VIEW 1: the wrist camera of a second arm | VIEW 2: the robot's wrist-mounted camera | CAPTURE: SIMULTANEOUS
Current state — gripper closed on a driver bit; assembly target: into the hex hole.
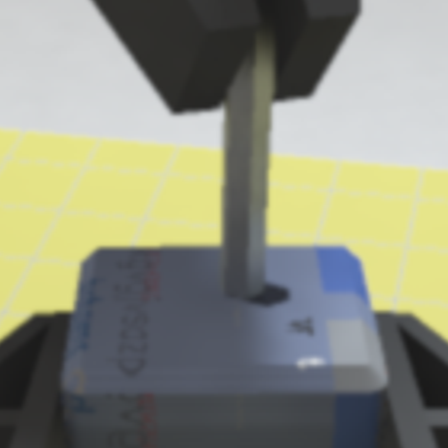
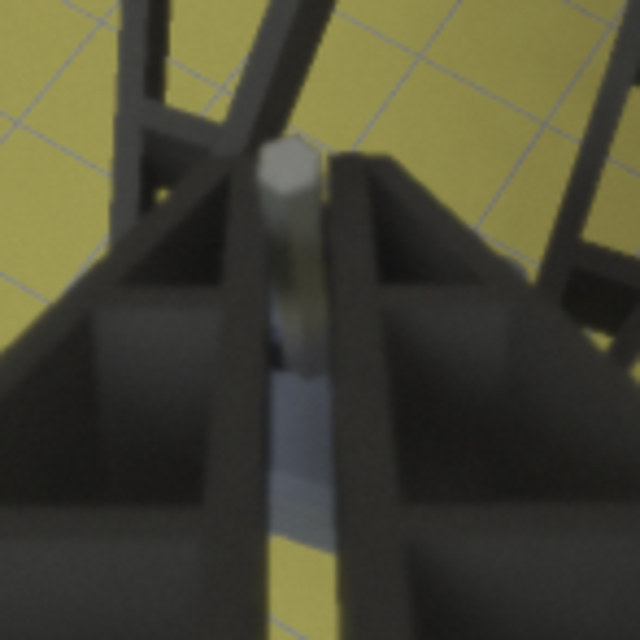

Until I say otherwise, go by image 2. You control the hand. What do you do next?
Twist the driver bit 11° clockwise, as seen from its back end. Move the driver bit 2 mm left and 1 mm to the far side. Then push it straight in.
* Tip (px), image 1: (241, 290)
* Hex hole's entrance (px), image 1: (266, 294)
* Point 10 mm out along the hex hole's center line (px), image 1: (268, 183)
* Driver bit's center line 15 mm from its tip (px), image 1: (247, 118)
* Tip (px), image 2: (310, 358)
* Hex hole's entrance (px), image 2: (286, 347)
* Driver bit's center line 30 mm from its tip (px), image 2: (296, 221)
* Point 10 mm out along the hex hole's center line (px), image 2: (285, 304)
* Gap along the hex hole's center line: 0 mm
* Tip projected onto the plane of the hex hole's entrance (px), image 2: (310, 359)
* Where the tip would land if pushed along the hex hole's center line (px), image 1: (241, 292)
